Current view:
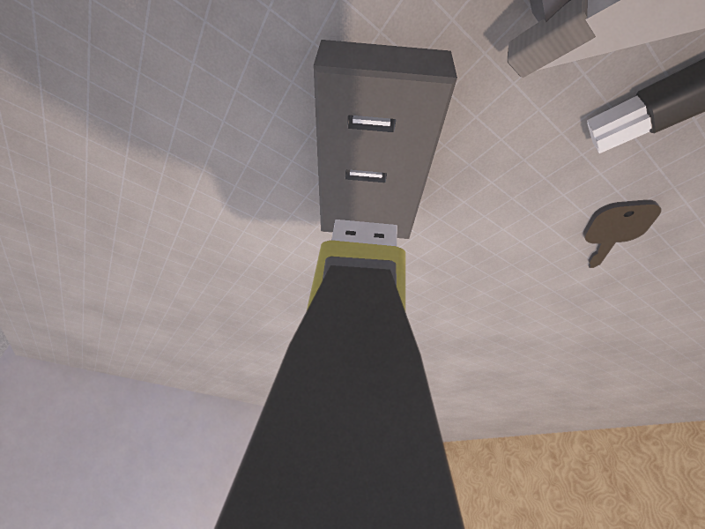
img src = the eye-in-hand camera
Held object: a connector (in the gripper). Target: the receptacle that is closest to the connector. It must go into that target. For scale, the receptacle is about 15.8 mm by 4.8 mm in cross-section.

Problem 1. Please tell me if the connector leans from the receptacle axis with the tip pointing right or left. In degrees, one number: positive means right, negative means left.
2
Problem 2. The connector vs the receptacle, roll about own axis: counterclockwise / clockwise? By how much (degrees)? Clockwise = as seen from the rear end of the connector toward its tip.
Counterclockwise, 2°
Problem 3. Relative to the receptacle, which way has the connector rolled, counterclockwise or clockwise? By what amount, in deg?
Counterclockwise, 2°
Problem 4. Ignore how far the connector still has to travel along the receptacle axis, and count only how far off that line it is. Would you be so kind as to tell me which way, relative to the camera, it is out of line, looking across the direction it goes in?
Away from the camera
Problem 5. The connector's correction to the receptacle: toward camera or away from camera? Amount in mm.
Toward camera, 0.7 mm.
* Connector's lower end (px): (365, 227)
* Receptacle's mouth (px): (371, 123)
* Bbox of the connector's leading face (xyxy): [335, 218, 397, 236]
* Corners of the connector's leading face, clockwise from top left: (335, 218), (397, 224), (395, 236), (335, 231)
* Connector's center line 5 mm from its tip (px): (364, 242)
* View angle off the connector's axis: 45°
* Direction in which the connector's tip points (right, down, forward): [0.10, -0.78, 0.62]
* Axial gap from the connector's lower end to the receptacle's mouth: 45.0 mm
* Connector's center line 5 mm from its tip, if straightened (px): (364, 243)
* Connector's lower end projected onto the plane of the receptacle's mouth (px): (372, 125)
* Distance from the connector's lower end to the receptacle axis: 0.8 mm
